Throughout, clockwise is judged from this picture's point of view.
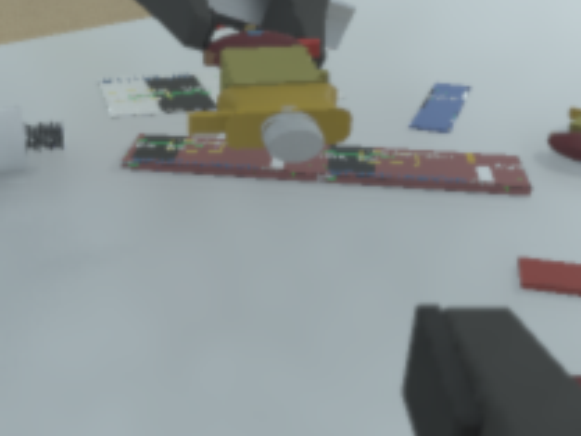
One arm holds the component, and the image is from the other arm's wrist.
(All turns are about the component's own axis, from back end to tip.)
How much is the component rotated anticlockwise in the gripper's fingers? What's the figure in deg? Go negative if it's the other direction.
+20

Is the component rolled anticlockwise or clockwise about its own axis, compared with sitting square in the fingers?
anticlockwise
